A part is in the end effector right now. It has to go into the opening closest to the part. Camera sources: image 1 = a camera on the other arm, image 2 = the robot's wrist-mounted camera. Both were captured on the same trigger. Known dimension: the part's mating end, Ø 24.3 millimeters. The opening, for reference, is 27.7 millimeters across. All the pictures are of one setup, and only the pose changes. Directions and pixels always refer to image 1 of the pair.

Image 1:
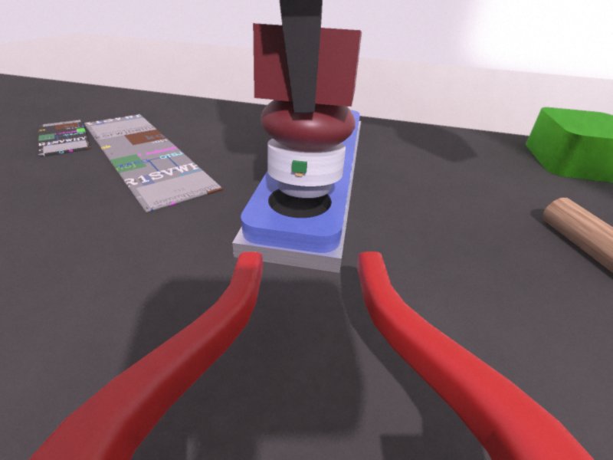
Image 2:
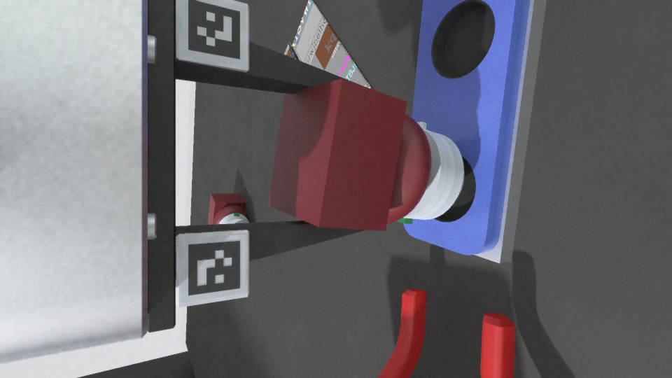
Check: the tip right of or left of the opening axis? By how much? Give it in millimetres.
1.7 mm right

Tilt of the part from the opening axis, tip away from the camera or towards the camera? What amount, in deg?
6.5° towards

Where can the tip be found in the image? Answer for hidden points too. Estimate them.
(304, 187)

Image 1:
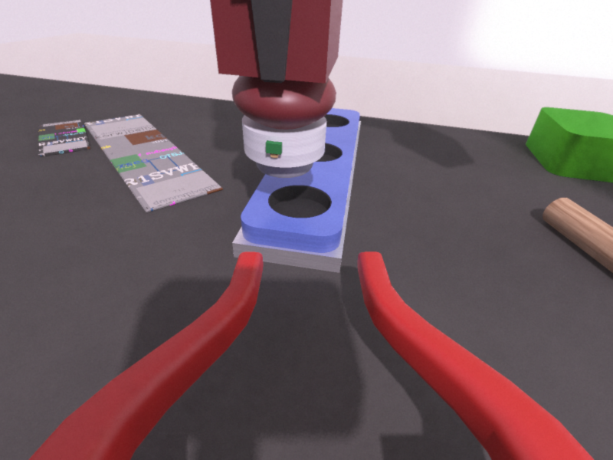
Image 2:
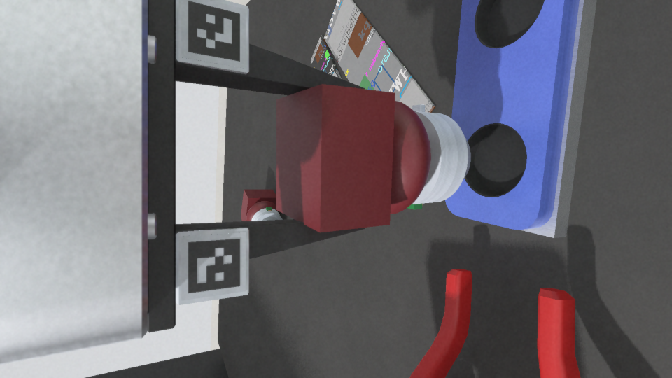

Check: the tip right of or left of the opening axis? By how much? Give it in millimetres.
6.9 mm left

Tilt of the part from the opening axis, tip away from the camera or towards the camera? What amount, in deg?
2.3° away

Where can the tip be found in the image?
(284, 164)

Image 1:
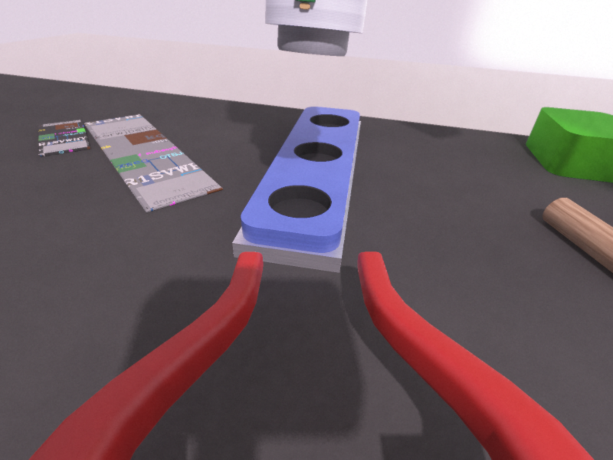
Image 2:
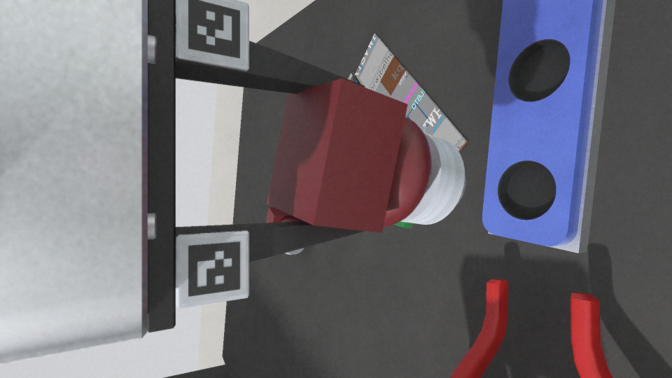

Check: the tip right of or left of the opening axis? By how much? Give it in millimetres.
2.5 mm right

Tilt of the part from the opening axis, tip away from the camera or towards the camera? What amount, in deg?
6.4° towards

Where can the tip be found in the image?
(311, 52)

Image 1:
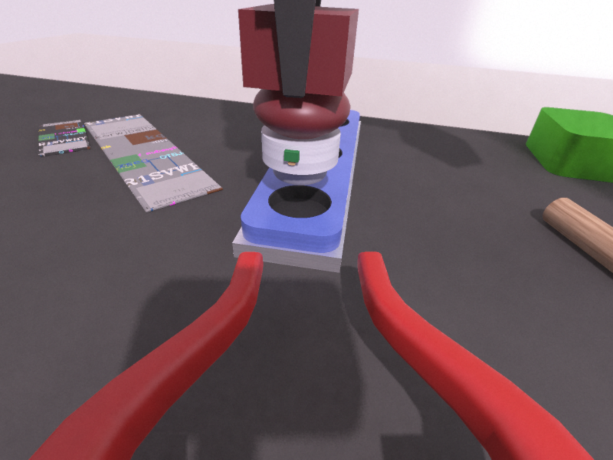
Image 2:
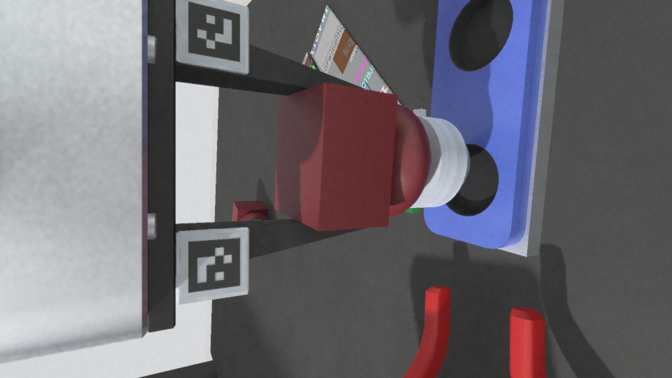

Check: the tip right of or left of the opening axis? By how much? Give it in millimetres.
0.4 mm left

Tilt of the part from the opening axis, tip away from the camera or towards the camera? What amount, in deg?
0.0°

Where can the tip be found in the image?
(299, 172)

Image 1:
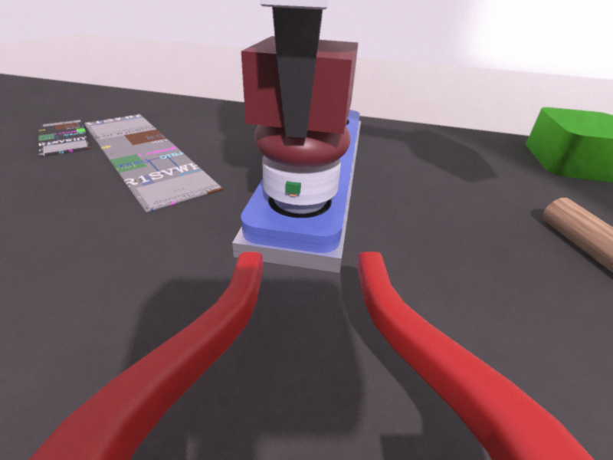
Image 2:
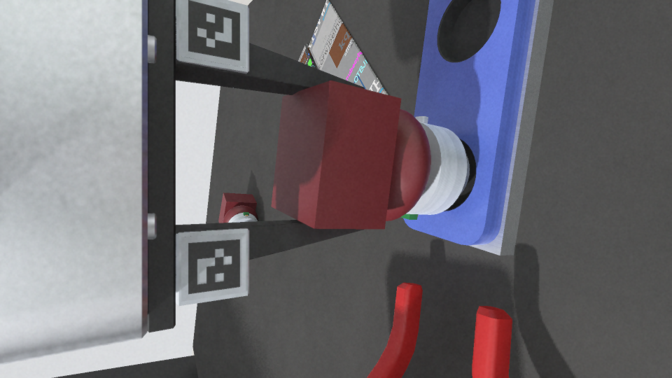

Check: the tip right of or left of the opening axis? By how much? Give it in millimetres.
0.1 mm right

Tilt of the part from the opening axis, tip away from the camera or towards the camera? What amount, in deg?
0.2° away

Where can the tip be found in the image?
(300, 199)
